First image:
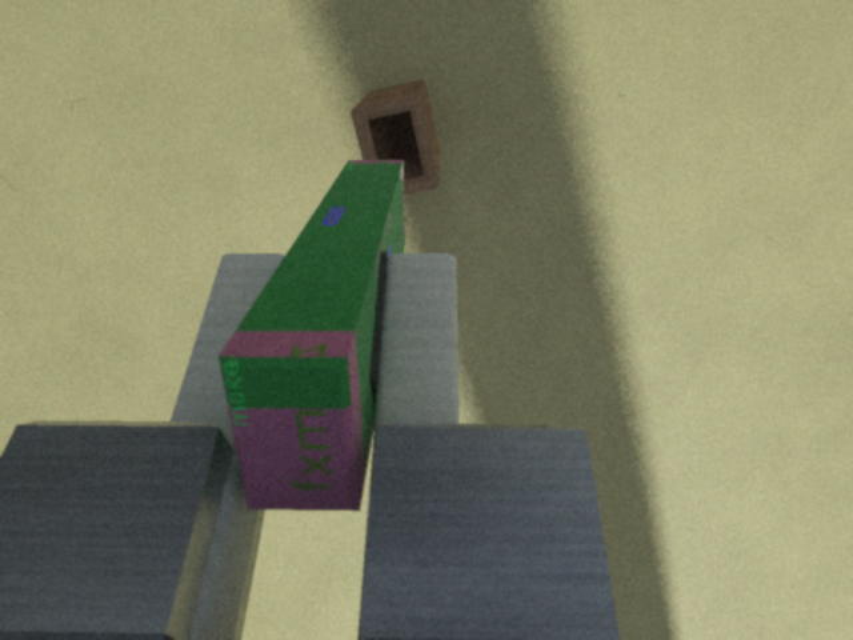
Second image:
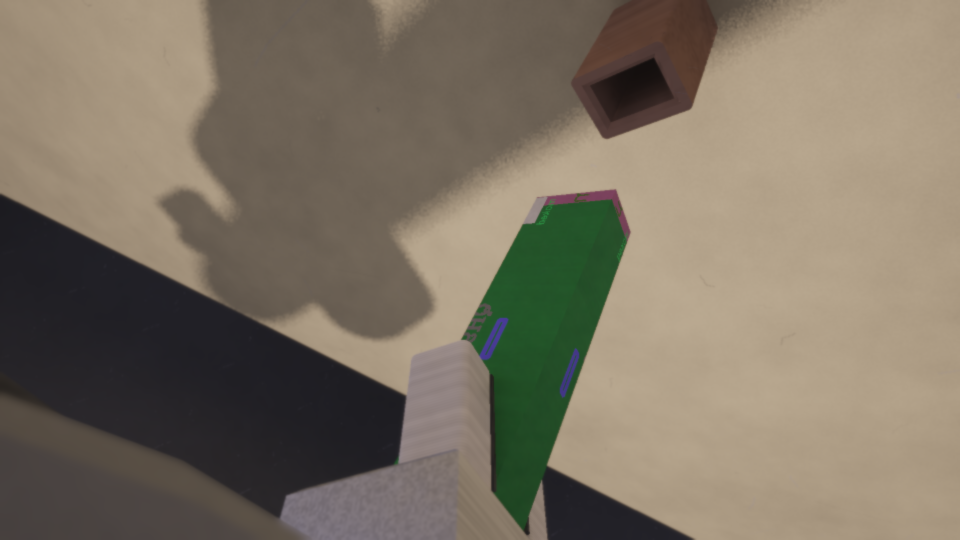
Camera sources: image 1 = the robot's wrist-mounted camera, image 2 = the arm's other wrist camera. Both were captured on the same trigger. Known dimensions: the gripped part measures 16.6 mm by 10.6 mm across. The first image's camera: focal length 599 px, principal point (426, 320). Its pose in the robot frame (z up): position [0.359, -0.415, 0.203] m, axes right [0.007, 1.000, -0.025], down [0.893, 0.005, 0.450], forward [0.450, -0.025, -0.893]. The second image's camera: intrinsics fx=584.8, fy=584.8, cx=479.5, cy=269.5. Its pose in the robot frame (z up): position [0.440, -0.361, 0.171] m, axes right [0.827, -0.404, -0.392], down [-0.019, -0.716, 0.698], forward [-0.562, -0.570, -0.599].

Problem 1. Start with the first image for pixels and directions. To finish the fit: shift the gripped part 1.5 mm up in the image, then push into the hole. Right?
No. Turn the gripped part 12 deg counterclockwise, as seen from its rear end. Then make that move, and guide it straight in.

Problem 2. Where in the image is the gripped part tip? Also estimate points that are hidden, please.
(378, 201)

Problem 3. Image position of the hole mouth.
(396, 149)

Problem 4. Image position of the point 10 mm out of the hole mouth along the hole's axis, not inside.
(393, 157)

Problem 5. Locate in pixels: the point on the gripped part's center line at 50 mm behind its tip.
(339, 310)

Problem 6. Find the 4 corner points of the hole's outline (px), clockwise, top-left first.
(366, 120), (409, 111), (424, 177), (383, 186)

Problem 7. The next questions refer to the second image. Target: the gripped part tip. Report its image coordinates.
(584, 212)

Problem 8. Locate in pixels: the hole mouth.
(630, 94)

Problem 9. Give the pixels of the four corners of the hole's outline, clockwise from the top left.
(588, 88), (652, 59), (673, 101), (609, 125)

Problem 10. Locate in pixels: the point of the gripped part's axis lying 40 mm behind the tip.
(511, 374)

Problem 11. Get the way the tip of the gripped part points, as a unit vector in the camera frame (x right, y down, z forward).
[0.39, -0.70, 0.60]

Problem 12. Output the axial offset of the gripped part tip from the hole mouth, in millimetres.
44.9 mm

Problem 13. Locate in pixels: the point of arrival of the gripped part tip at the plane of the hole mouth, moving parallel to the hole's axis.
(636, 95)

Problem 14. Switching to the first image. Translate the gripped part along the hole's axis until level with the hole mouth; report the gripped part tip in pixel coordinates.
(394, 155)

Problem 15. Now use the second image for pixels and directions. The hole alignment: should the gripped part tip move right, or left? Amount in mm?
Left, 1.5 mm
